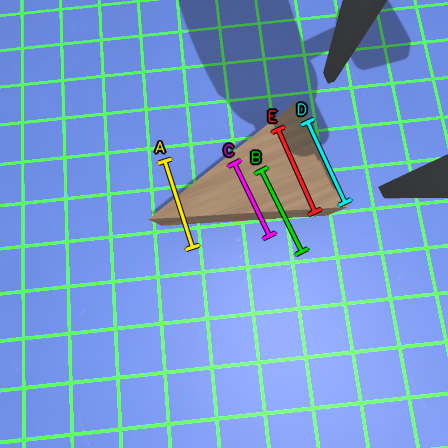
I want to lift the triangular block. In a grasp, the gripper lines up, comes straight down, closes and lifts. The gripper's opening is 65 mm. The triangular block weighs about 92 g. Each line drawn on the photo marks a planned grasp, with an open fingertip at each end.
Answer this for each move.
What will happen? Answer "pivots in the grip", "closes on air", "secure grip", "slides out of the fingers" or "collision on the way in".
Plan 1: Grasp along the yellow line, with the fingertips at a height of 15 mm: secure grip
